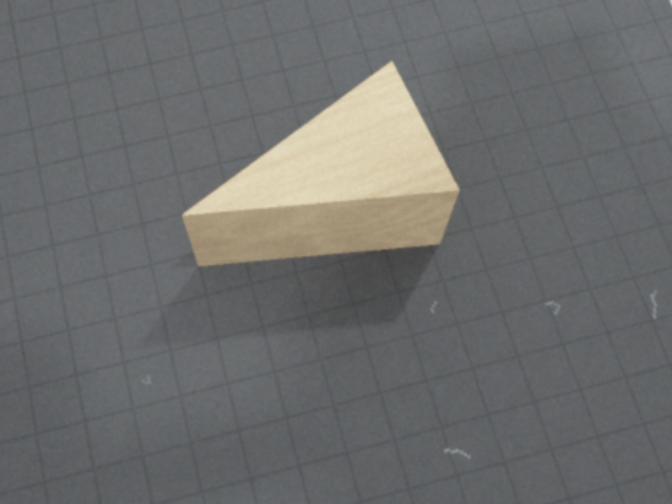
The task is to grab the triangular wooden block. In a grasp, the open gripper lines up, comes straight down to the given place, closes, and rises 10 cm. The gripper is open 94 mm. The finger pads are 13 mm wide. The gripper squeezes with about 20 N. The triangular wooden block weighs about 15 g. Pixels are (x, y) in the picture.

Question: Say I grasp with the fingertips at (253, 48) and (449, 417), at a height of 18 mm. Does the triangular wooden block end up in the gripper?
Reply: Yes.
